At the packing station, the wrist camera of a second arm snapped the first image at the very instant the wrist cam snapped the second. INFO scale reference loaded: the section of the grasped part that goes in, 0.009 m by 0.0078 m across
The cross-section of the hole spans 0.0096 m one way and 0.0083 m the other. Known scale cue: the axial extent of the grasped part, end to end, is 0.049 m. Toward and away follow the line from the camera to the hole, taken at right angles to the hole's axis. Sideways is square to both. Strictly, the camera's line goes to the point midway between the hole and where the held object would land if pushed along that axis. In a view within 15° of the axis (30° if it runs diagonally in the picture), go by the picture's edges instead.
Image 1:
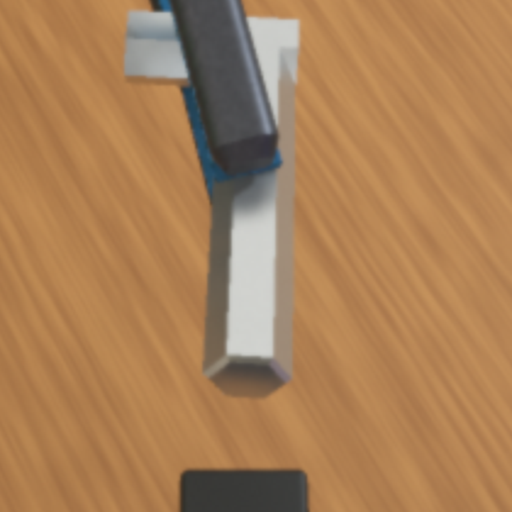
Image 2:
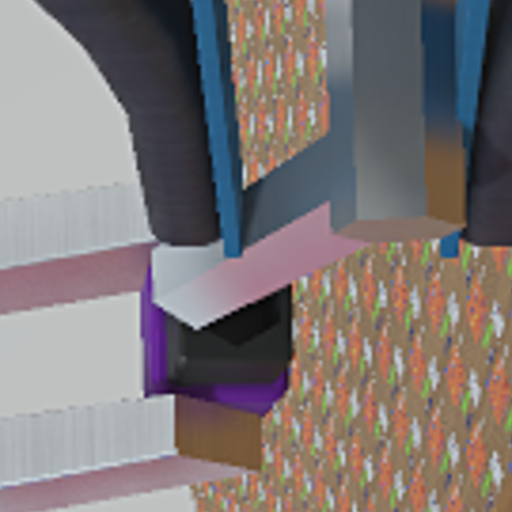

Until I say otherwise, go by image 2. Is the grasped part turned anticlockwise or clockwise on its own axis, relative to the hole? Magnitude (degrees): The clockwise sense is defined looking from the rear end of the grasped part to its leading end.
0°
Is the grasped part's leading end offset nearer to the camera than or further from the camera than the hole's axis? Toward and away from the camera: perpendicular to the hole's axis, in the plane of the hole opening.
nearer
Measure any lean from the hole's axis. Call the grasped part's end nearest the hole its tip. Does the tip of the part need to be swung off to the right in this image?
Yes.
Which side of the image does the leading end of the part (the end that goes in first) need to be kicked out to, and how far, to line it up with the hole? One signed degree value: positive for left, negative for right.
-12°
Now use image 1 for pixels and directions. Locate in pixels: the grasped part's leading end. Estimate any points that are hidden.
[247, 380]
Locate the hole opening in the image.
[241, 483]
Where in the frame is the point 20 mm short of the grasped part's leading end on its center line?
[252, 220]
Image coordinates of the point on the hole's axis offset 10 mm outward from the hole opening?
[238, 388]
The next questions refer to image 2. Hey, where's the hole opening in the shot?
[235, 297]
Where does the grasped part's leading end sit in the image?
[193, 279]
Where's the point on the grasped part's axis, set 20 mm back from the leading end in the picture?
[269, 235]
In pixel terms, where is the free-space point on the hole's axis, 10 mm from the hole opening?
[250, 270]
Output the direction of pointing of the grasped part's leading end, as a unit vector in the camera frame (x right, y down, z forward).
[-0.38, -0.02, 0.93]
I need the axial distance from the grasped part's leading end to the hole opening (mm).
9 mm
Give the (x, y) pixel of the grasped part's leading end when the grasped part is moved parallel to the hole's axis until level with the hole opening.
[182, 303]
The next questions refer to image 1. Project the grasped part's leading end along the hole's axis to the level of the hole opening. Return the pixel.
[249, 469]
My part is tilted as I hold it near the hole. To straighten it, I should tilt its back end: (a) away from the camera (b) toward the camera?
b
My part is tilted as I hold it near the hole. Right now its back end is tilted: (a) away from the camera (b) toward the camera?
a
